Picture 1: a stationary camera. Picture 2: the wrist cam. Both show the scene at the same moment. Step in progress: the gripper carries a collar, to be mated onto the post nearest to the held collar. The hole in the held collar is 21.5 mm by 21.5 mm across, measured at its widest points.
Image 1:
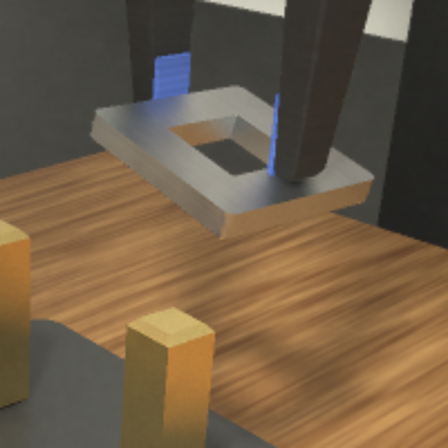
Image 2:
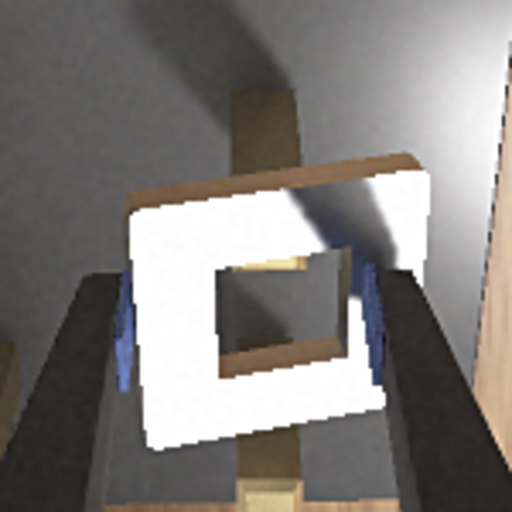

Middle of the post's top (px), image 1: (171, 320)
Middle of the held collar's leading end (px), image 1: (228, 168)
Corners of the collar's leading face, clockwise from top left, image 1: (86, 134), (232, 108), (369, 201), (222, 241)
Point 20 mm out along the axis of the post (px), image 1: (177, 237)
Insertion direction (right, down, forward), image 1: [-0.03, 0.87, 0.49]
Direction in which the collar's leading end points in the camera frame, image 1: [-0.19, 0.76, 0.62]
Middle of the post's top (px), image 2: (268, 245)
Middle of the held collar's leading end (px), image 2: (273, 292)
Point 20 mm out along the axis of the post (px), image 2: (271, 311)
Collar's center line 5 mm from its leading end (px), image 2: (282, 311)
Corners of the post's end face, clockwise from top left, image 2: (241, 223), (296, 222), (295, 267), (242, 268)
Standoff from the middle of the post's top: 33 mm
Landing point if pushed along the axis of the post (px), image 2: (268, 183)
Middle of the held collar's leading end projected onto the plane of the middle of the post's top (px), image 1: (215, 305)

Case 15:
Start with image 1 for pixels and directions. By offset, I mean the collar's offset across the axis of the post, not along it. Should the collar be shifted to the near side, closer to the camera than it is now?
Yes

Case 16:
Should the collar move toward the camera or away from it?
toward

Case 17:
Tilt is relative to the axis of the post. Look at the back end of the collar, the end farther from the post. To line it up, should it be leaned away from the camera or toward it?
Away

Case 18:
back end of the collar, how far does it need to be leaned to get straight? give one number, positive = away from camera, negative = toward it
+9°

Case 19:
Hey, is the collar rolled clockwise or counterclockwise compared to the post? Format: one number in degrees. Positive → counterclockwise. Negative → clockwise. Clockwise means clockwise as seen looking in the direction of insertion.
0

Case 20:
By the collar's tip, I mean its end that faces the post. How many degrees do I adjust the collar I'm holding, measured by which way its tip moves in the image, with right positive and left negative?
10°

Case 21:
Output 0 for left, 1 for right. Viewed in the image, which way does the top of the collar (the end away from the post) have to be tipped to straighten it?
0
